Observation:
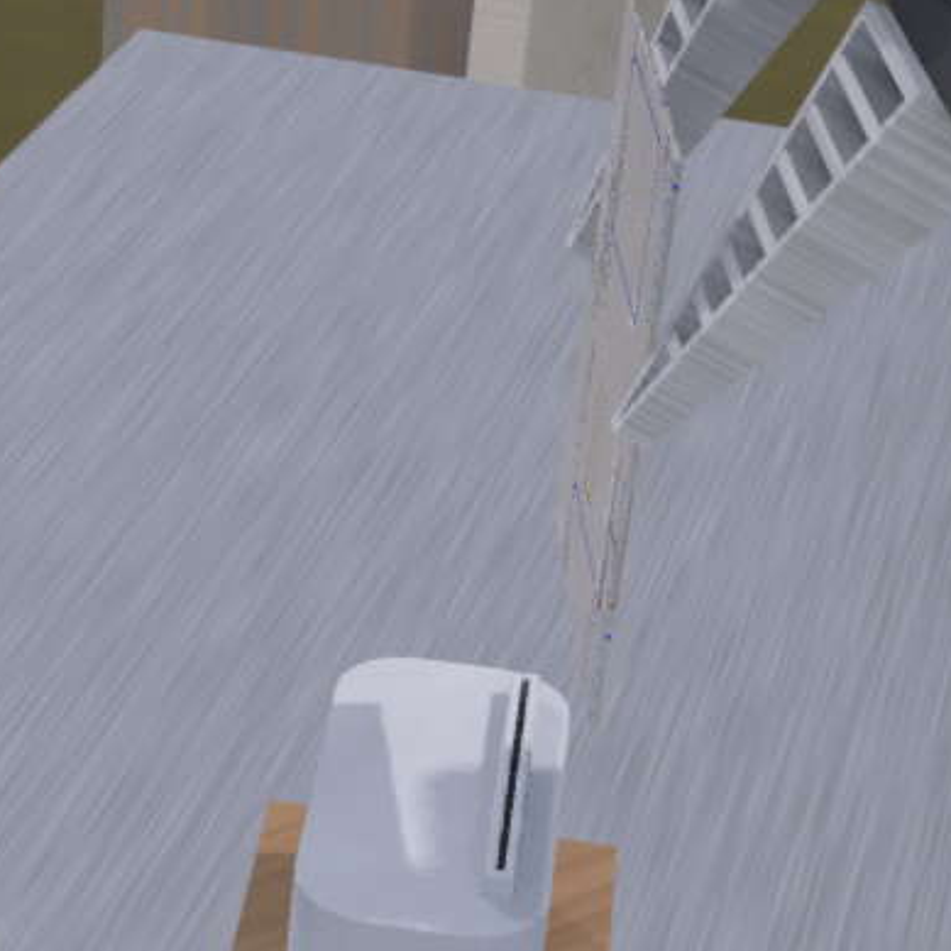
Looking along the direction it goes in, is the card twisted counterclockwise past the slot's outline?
Yes.

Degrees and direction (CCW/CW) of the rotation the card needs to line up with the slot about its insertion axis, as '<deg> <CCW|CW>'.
9 CW

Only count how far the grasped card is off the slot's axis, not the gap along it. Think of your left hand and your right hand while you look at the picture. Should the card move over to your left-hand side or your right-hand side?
It should move over to the left-hand side.

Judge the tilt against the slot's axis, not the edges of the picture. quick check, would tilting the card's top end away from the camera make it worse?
no

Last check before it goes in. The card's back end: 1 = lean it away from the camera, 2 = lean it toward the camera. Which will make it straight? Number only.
1
